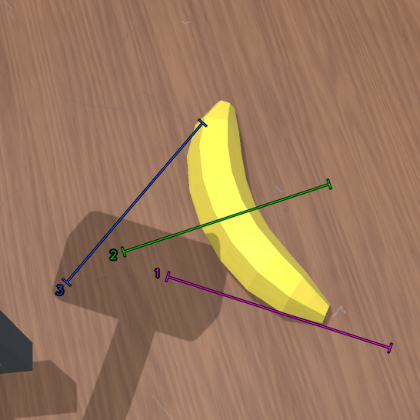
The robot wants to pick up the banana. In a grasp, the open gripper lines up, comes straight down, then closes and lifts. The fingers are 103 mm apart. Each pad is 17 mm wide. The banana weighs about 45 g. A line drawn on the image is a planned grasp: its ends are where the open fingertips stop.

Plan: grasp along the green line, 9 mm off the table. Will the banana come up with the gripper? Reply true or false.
true
